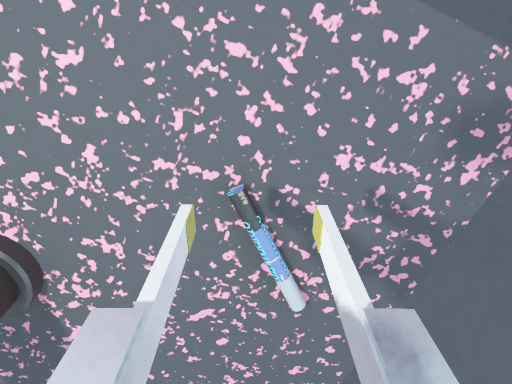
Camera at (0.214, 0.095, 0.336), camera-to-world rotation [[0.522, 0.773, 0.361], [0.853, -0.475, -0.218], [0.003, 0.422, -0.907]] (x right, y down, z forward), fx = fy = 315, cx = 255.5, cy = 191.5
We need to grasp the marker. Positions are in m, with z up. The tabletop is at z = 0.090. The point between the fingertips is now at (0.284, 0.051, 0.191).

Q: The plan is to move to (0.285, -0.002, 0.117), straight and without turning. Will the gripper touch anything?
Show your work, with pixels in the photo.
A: Path of the gripper's tip: (254, 218) to (196, 202)
Height above the table: 0.101 m to 0.027 m
Nothing is in the way.
Answer: No

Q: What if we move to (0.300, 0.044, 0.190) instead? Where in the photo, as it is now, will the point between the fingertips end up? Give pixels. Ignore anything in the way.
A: (256, 245)

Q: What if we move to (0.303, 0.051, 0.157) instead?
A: (269, 213)
